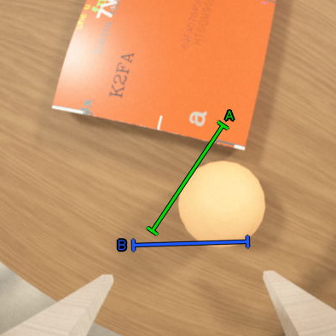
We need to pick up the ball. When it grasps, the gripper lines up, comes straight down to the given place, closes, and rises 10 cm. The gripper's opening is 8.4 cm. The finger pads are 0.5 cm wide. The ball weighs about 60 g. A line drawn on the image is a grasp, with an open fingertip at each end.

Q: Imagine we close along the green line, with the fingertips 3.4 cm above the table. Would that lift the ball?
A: No
